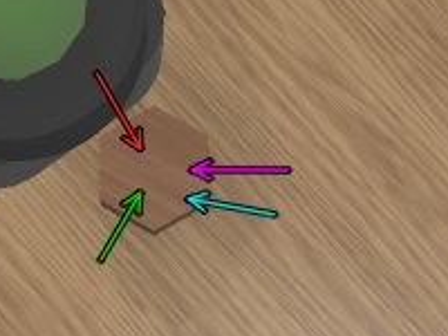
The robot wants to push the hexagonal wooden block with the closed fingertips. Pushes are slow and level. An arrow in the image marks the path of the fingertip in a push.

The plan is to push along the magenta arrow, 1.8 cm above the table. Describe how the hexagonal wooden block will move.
It slides along with almost no turn.

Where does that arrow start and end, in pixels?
From [288, 170] to [192, 169]
